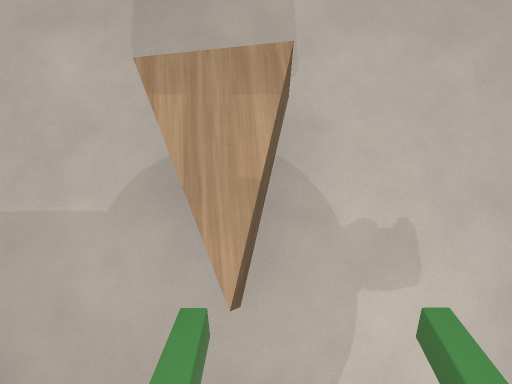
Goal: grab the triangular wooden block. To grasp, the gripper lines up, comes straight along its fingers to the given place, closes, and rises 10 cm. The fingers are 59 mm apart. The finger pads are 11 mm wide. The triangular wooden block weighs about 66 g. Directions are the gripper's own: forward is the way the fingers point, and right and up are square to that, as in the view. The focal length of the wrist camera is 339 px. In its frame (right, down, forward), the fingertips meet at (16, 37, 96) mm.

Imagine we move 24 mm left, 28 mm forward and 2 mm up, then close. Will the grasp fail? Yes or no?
No

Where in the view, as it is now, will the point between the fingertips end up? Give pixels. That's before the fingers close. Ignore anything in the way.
(235, 261)

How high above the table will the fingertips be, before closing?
21 mm

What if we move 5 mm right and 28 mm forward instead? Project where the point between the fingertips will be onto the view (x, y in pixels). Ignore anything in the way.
(315, 264)

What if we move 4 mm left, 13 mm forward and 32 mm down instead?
(293, 363)
